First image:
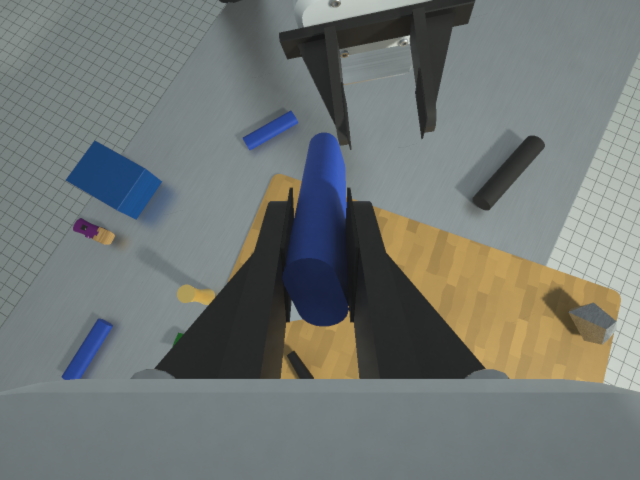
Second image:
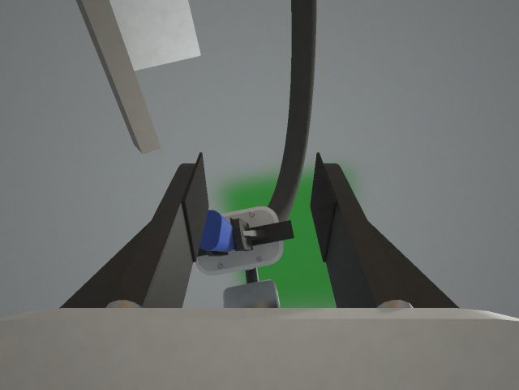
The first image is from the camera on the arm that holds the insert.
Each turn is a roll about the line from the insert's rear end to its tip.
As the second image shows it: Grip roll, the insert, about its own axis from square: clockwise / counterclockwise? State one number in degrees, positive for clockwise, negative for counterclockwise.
+18

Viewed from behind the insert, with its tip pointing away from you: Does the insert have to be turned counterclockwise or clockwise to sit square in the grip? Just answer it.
clockwise
